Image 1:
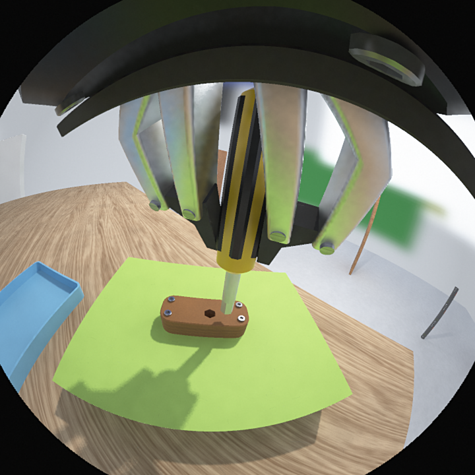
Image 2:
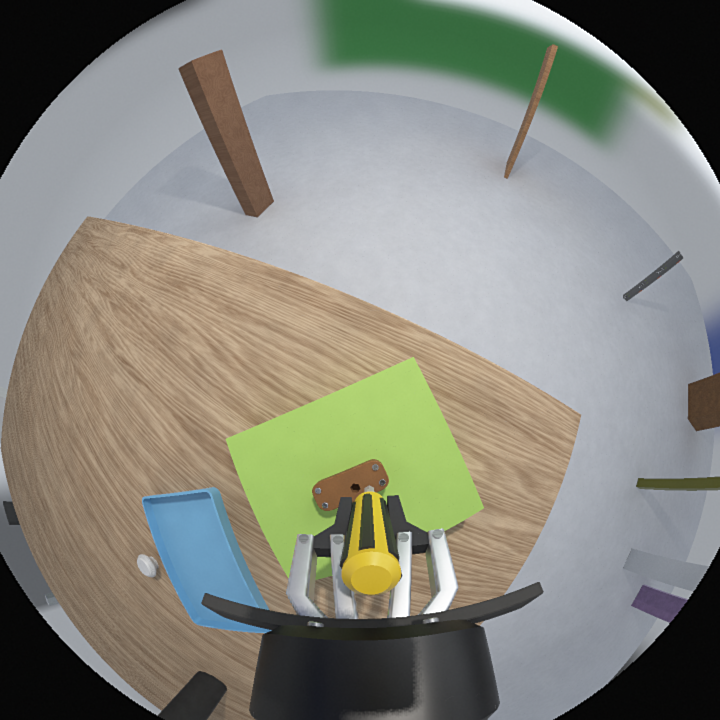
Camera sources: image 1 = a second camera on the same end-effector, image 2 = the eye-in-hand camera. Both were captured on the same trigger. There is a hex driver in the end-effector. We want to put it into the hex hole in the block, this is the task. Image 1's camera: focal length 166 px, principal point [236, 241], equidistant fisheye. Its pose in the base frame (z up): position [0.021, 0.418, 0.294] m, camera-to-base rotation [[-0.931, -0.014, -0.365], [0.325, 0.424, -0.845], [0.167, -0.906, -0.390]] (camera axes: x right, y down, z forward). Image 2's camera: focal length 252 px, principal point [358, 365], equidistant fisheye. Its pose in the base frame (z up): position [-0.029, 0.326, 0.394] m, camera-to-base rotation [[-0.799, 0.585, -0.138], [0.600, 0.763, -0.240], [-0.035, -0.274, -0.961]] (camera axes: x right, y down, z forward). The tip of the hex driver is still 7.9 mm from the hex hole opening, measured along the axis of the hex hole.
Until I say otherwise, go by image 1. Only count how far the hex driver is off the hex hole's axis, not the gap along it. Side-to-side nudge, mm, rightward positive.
-9.4 mm
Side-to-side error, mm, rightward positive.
9.4 mm
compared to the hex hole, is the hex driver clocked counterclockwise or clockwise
clockwise
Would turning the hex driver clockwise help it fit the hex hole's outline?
No.
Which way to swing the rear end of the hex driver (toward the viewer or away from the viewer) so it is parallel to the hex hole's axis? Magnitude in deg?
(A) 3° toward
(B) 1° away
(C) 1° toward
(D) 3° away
D
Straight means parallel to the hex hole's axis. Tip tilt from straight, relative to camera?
3° away from the camera.
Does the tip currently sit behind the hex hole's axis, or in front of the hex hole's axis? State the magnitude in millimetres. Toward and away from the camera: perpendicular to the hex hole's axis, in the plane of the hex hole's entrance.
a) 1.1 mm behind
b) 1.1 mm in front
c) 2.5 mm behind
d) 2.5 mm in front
d
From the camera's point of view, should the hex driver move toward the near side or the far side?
Toward the far side.
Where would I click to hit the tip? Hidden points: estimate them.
[226, 310]
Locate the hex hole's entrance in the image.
[209, 313]
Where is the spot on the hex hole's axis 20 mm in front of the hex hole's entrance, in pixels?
[212, 289]
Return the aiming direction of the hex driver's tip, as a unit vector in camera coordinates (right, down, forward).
[-0.15, 0.89, 0.43]
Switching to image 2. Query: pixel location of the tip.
[369, 490]
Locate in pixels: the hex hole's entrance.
[355, 488]
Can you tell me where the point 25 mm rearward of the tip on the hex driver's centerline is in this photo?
[369, 501]
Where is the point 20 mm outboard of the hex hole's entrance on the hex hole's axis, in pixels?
[353, 494]
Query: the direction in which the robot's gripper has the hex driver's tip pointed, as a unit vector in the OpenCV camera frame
[0.03, 0.23, 0.97]
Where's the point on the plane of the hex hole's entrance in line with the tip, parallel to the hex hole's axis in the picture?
[369, 487]
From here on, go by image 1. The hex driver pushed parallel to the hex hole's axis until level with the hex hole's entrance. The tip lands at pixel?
[224, 319]
